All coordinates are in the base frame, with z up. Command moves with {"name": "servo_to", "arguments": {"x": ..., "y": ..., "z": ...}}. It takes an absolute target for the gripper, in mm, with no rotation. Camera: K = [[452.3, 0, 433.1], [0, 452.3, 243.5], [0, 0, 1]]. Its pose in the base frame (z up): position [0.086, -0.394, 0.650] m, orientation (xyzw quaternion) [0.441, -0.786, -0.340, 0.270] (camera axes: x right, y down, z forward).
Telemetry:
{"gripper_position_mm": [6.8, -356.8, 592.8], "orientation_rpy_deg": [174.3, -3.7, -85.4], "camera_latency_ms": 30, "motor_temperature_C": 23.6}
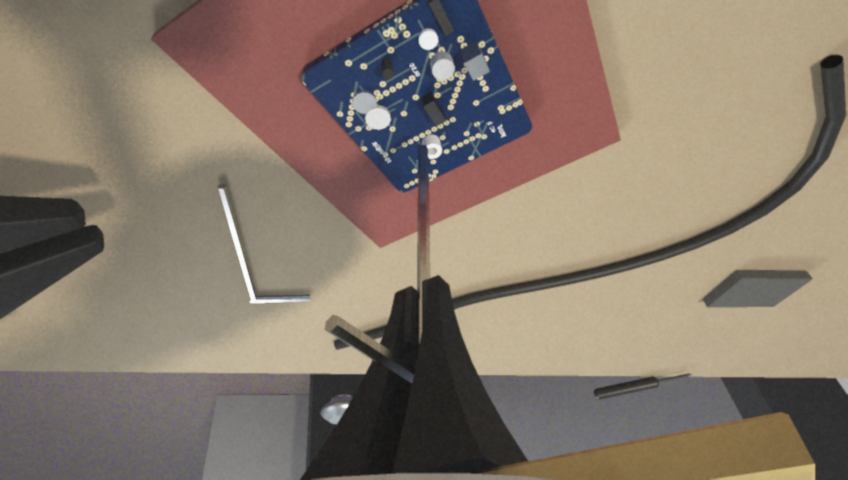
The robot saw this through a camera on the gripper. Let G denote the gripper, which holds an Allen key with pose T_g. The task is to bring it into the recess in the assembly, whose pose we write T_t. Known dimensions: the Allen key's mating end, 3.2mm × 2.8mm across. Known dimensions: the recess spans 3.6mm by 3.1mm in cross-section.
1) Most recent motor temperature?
23.6 C
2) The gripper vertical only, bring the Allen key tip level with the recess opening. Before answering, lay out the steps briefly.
Now at [6.8, -356.8, 592.8]
Move by [0.0, 0.0, -6.7]
x: 6.8 + 0.0 = 6.8
y: -356.8 + 0.0 = -356.8
z: 592.8 - 6.7 = 586.1
=> {"name": "servo_to", "arguments": {"x": 6.8, "y": -356.8, "z": 586.1}}
